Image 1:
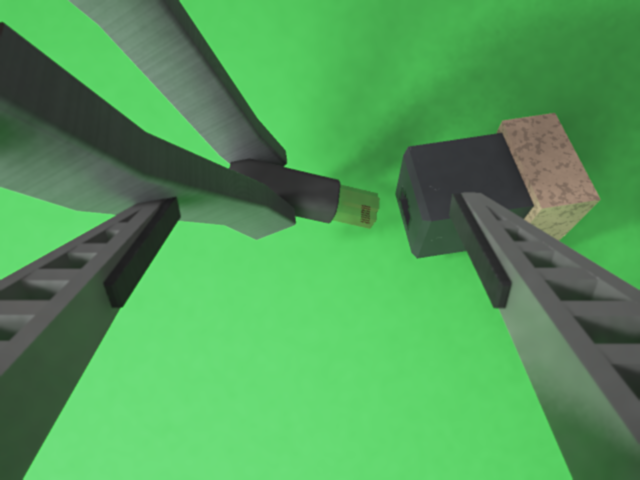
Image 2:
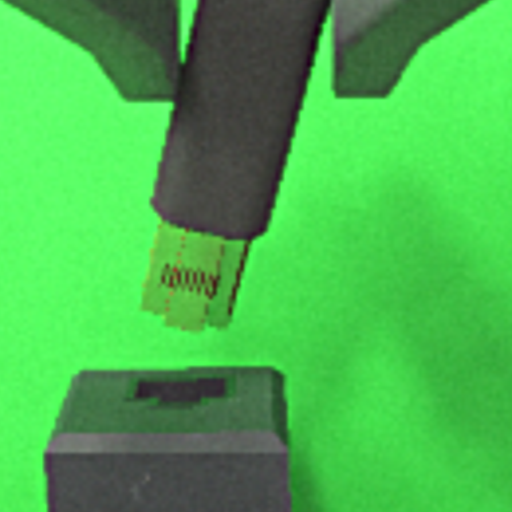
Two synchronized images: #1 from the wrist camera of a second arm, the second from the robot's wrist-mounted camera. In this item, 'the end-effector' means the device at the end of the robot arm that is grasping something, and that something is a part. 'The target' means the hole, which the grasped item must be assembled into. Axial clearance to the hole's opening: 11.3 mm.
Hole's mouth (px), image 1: (405, 208)
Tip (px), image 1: (374, 211)
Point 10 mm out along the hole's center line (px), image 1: (378, 212)
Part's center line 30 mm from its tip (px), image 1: (294, 192)
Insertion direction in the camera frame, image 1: [0.99, -0.15, 0.03]
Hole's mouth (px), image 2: (181, 388)
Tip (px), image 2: (184, 307)
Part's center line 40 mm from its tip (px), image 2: (255, 31)
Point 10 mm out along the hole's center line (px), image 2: (178, 317)
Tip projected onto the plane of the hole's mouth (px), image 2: (187, 388)
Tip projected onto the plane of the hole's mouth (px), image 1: (404, 206)

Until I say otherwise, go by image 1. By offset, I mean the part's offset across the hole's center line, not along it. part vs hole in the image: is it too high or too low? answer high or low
high

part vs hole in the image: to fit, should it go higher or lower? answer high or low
low

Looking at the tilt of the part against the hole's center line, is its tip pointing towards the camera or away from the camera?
Away

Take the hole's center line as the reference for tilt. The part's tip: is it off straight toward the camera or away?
Away, by 7.6°.

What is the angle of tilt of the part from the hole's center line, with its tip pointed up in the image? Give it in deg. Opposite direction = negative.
-20.7

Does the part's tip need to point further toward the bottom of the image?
No
